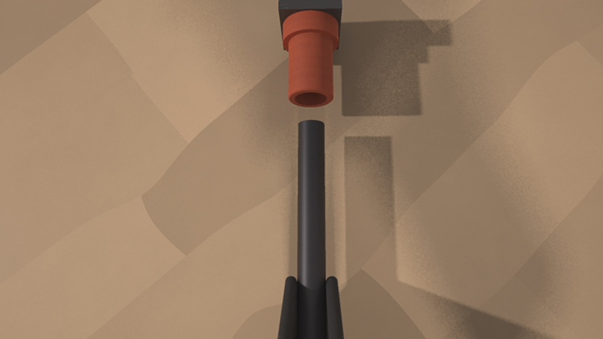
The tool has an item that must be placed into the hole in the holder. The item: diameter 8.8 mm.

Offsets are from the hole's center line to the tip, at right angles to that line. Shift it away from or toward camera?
Toward
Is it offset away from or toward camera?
Away
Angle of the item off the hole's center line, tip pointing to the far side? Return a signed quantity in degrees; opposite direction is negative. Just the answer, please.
0
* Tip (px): (311, 124)
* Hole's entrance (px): (310, 99)
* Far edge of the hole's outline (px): (310, 105)
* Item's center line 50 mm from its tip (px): (311, 280)
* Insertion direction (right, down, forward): [0.00, -0.96, 0.27]
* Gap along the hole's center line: 7.6 mm
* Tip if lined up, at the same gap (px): (310, 120)
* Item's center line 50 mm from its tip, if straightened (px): (311, 280)
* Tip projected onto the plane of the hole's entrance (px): (311, 103)
